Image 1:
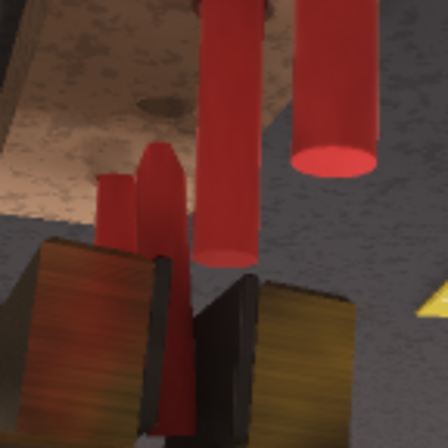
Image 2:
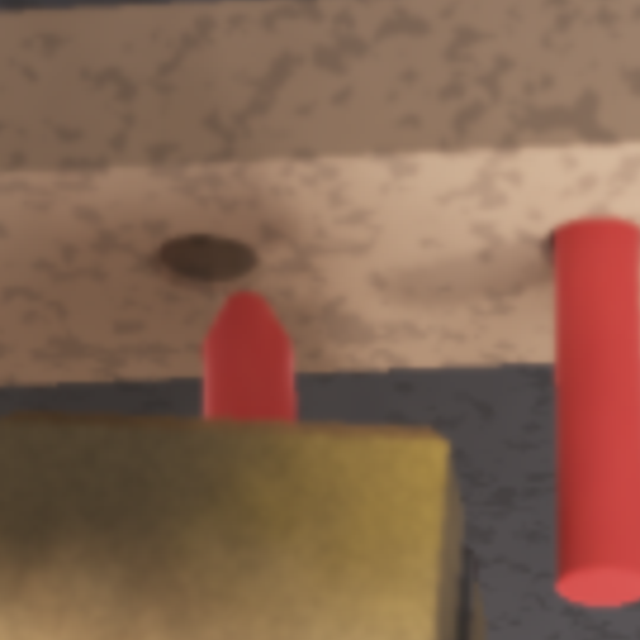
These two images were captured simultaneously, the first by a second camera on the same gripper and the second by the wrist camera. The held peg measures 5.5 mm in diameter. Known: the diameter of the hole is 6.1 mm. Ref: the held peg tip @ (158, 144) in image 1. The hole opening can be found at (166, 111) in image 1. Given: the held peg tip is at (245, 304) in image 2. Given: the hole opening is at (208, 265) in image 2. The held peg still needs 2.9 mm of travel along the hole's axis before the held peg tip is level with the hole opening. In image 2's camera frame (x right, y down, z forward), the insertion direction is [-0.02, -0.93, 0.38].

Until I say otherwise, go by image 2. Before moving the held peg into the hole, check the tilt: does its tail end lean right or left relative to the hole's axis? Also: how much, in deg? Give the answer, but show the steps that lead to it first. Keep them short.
Tip at (245, 304)
10 mm back along its center line: (251, 438)
If it were straight, that would be at (238, 449)
The difference has a component of 12.8 px right
At about 16.78 px/mm, that's 12.8 / 16.78 = 0.8 mm
Its tail end leans asin(0.8 / 10) = 5° that way, so its tip points left
Answer: 5 degrees right
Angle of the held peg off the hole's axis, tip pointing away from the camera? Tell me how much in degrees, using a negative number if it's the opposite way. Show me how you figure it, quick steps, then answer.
Tip at (245, 304)
10 mm back along its center line: (251, 438)
If it were straight, that would be at (238, 449)
The difference has a component of 9.8 px closer to the camera
At about 7.21 px/mm, that's 9.8 / 7.21 = 1.4 mm
Its tail end leans asin(1.4 / 10) = 8° that way, so its tip points farther from the camera
Answer: +8
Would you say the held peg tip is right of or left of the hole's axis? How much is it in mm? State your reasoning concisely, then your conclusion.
Tip at (245, 304), hole at (208, 265)
Gap along the axis ≈ 2.9 mm
Pushed straight in, it lands at (247, 264)
Its miss has a component of 39.2 px right
Scale that way ≈ 16.16 px/mm
Offset = 39.2 / 16.16 = 2.4 mm
Answer: 2.4 mm right
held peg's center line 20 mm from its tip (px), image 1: (167, 328)
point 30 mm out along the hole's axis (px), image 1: (154, 389)
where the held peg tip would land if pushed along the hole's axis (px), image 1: (159, 119)
